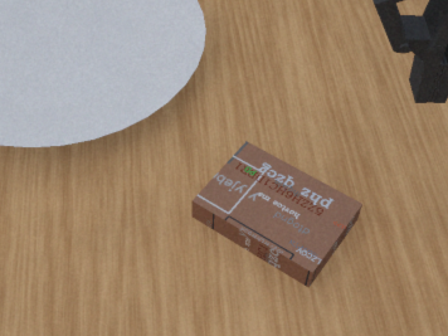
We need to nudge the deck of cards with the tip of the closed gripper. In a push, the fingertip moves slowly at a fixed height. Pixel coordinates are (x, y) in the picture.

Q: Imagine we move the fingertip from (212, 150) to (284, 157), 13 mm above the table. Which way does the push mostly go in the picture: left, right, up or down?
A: right

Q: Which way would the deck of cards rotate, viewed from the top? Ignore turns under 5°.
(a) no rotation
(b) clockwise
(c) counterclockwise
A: b
